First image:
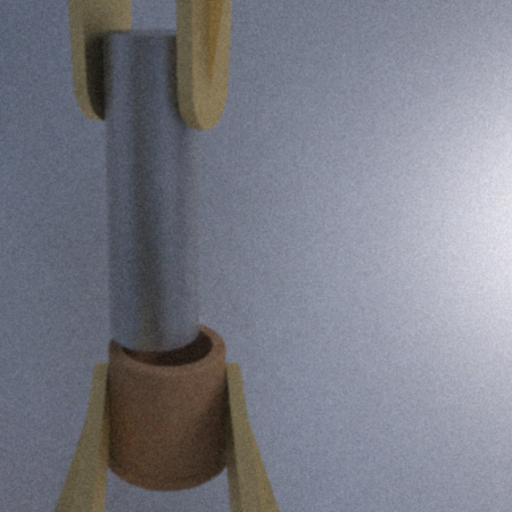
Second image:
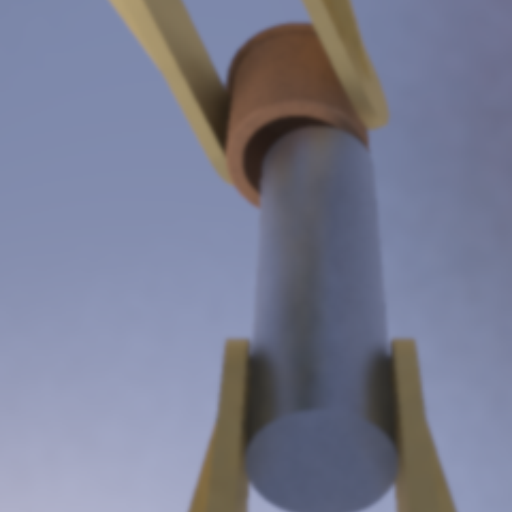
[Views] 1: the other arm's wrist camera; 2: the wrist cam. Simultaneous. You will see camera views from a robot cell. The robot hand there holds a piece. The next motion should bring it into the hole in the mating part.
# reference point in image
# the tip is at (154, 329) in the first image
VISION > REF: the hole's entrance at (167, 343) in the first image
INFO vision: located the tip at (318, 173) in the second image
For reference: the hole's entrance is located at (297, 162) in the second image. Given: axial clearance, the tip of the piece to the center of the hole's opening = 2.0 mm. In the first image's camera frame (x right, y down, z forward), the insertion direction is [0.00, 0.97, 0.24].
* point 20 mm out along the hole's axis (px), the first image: (167, 249)
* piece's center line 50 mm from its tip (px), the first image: (152, 82)
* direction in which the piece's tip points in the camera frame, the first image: [0.00, 0.97, 0.24]
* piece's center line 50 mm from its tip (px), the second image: (320, 407)
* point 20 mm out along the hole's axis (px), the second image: (296, 239)
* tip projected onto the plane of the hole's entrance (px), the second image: (318, 166)
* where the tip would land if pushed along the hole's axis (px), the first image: (154, 338)
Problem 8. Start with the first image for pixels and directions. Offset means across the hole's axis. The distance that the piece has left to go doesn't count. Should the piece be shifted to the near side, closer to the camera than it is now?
Yes
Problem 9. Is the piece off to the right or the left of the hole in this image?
The left
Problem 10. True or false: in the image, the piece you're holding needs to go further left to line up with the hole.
False
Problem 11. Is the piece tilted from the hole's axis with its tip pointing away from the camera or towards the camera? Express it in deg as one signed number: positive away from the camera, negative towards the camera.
0
